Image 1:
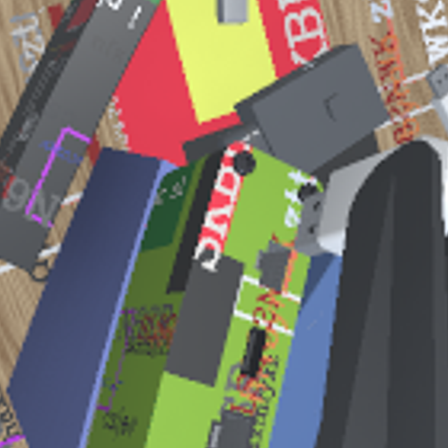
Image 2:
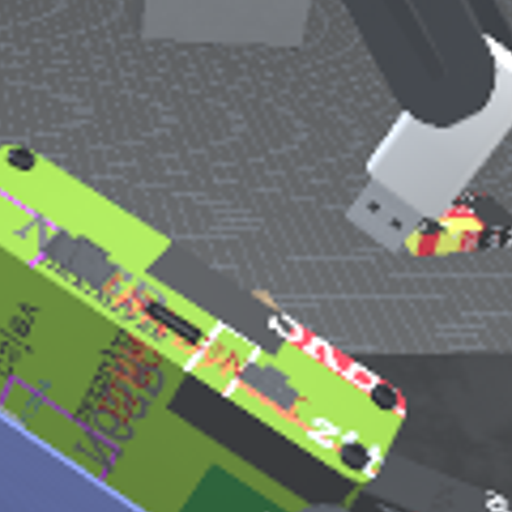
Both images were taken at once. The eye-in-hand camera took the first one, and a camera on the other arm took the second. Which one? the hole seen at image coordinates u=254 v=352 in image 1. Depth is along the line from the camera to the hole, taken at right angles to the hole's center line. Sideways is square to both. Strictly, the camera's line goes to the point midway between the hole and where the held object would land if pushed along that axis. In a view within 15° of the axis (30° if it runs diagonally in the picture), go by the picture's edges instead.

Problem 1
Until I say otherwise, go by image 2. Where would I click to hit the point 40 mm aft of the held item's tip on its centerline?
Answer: (489, 74)

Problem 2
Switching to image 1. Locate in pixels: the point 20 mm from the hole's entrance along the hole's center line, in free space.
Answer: (299, 352)

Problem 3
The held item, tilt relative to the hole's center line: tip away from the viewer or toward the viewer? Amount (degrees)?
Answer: Toward, 2°

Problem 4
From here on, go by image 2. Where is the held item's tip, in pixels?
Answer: (372, 230)

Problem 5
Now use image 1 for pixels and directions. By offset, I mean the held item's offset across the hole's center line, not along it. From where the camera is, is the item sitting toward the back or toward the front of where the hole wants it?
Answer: front

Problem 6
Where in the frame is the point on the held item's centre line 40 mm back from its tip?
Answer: (442, 182)

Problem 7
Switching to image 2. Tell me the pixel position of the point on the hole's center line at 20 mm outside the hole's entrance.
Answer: (213, 250)

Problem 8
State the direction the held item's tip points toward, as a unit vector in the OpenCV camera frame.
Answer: [-0.39, 0.65, 0.65]

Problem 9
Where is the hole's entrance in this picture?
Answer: (173, 322)

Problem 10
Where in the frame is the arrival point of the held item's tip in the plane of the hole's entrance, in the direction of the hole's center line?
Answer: (294, 349)

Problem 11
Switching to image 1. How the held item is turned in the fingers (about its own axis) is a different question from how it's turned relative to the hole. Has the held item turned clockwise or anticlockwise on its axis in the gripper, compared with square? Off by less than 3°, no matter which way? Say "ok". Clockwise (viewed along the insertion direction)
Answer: Anticlockwise

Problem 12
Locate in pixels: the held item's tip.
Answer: (306, 227)

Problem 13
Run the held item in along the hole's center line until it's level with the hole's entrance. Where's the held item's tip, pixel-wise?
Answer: (228, 244)
